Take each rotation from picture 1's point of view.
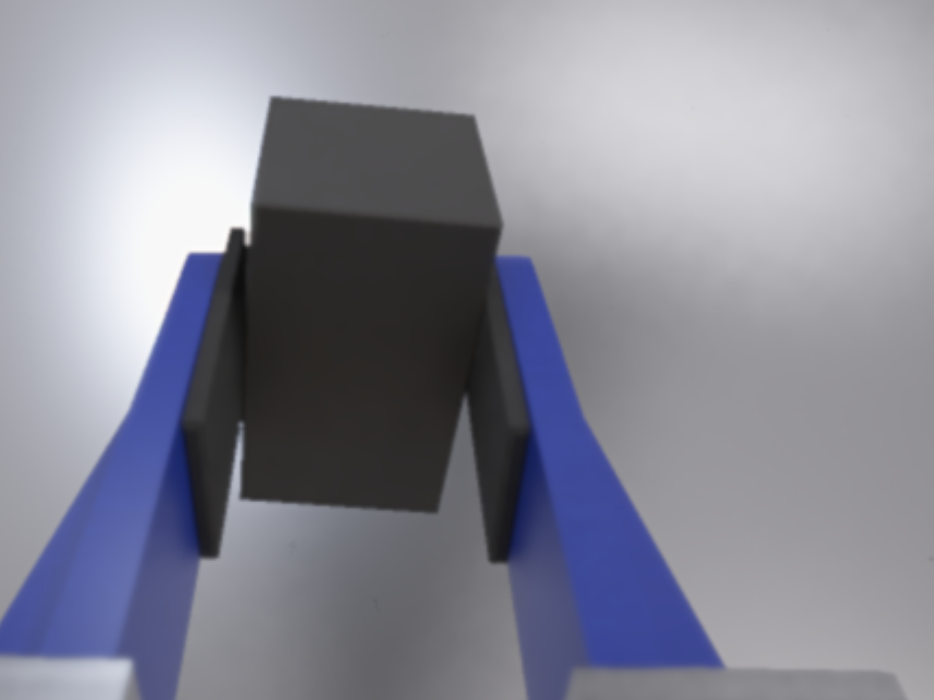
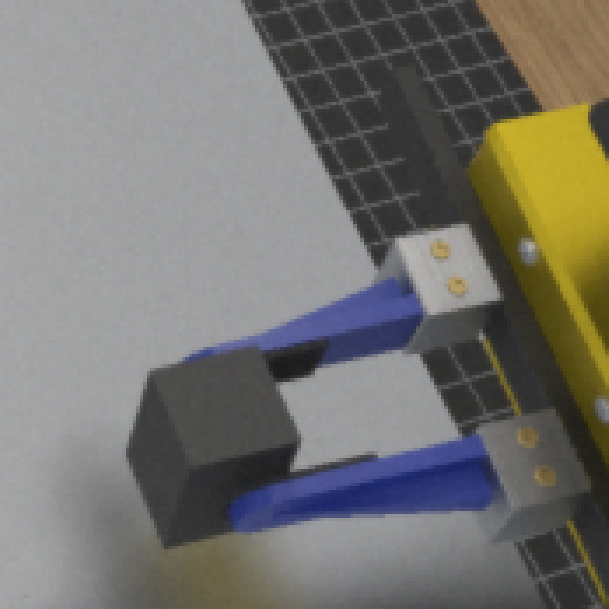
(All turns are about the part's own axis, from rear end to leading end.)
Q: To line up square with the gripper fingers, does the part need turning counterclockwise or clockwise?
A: counterclockwise
